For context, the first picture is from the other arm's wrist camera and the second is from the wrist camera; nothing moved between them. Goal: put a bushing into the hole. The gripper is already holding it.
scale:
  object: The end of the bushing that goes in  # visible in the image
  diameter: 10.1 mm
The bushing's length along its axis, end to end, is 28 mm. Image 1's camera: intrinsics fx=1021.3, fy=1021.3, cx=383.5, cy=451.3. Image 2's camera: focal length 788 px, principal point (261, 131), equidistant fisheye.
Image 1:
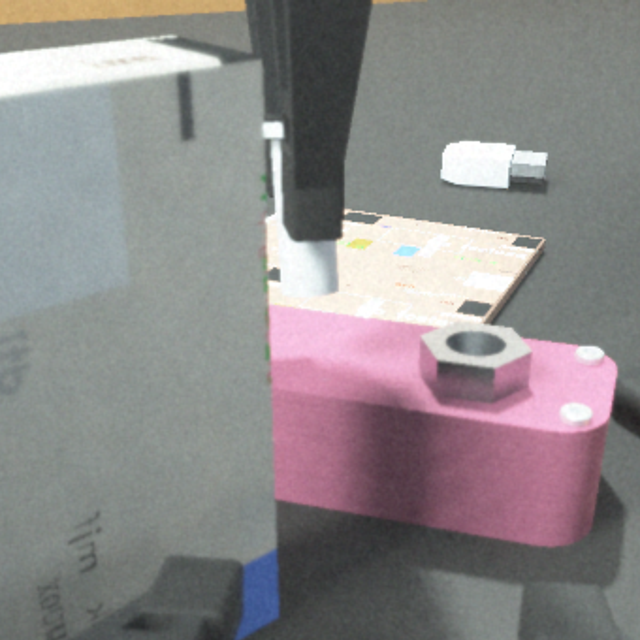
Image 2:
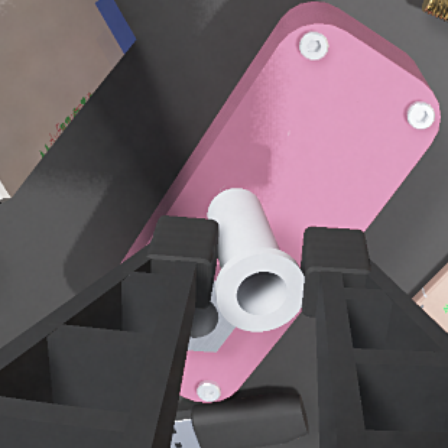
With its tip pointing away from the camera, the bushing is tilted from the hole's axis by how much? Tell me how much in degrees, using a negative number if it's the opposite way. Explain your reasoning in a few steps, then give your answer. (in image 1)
Tip at (310, 291)
10 mm back along its center line: (307, 233)
If it were straight, that would be at (310, 236)
The difference has a component of 3.8 px farther from the camera
At about 1.98 px/mm, that's 3.8 / 1.98 = 1.9 mm
Its tail end leans asin(1.9 / 10) = 11° that way, so its tip points closer to the camera
Final answer: -11
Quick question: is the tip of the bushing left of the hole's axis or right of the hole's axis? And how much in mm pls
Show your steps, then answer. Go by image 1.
Tip at (310, 291), hole at (475, 343)
Gap along the axis ≈ 8.6 mm
Pushed straight in, it lands at (310, 336)
Its miss has a component of 165.0 px left
Scale that way ≈ 5.56 px/mm
Offset = 165.0 / 5.56 = 29.7 mm
Final answer: Left, 29.7 mm
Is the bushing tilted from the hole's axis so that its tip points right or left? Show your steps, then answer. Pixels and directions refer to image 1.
Tip at (310, 291)
10 mm back along its center line: (307, 233)
If it were straight, that would be at (310, 236)
The difference has a component of 4.0 px left
At about 5.82 px/mm, that's 4.0 / 5.82 = 0.7 mm
Its tail end leans asin(0.7 / 10) = 4° that way, so its tip points right
Final answer: Right
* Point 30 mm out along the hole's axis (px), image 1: (489, 176)
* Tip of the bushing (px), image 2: (235, 213)
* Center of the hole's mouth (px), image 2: (192, 316)
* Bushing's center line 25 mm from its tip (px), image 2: (258, 282)
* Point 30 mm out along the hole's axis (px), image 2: (174, 407)
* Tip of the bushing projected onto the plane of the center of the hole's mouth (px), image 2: (238, 194)
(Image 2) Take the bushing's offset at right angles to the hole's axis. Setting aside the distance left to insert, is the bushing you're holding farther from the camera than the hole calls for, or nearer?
Nearer
